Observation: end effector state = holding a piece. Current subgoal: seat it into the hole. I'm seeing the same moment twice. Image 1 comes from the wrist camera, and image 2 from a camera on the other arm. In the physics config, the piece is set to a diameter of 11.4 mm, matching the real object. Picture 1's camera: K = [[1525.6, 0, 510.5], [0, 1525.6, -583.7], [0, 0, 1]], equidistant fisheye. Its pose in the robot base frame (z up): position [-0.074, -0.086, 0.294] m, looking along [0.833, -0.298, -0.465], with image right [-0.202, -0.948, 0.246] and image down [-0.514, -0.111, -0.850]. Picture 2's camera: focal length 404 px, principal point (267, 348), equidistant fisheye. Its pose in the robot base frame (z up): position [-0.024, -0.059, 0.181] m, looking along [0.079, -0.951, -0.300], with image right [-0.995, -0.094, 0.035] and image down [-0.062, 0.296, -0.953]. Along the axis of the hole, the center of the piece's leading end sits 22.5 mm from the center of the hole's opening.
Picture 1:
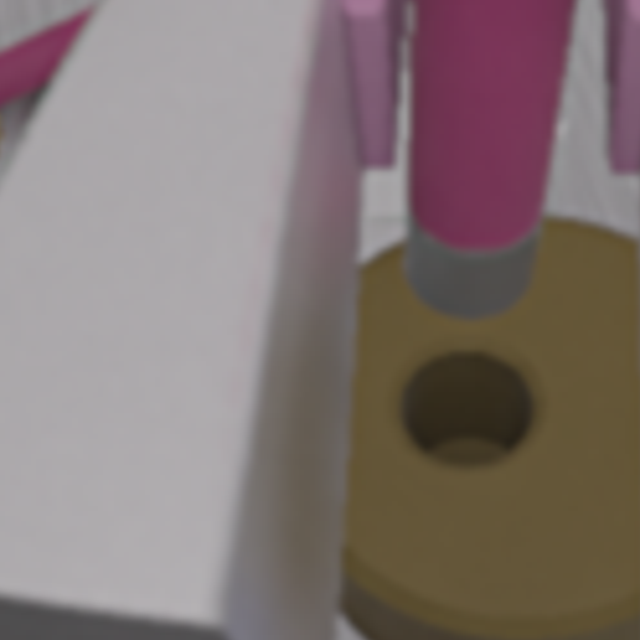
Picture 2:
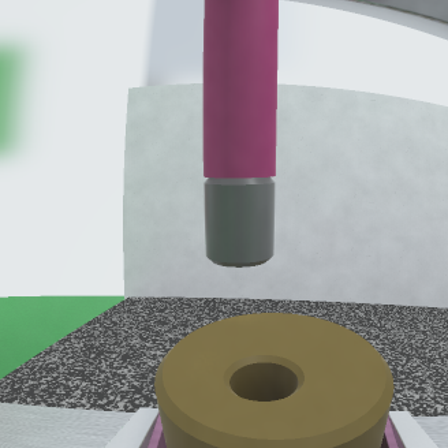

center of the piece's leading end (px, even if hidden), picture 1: (468, 268)
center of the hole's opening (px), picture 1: (466, 403)
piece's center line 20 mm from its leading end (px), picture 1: (479, 154)
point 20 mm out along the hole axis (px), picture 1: (464, 321)
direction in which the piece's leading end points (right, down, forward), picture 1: [-0.06, 0.86, 0.51]
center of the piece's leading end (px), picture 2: (239, 259)
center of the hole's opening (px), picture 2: (264, 376)
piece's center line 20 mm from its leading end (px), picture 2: (239, 138)
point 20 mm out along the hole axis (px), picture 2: (263, 276)
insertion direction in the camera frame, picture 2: [0.00, 0.86, 0.51]
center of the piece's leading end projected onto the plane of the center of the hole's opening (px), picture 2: (243, 371)
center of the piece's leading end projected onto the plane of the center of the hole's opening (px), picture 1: (470, 365)

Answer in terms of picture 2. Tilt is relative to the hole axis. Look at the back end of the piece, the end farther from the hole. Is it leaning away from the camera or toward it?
Away

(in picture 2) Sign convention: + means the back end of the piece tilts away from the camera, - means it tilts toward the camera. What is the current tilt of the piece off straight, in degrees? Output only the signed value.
+3

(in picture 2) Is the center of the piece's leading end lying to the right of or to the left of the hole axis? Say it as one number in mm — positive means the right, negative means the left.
-4

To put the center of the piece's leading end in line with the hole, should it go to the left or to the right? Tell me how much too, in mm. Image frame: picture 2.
4 mm right

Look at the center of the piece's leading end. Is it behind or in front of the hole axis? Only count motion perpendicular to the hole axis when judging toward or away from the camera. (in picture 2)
behind

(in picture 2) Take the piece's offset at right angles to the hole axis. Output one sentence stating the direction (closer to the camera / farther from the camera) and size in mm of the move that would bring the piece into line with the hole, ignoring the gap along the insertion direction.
Move it 2 mm closer to the camera.
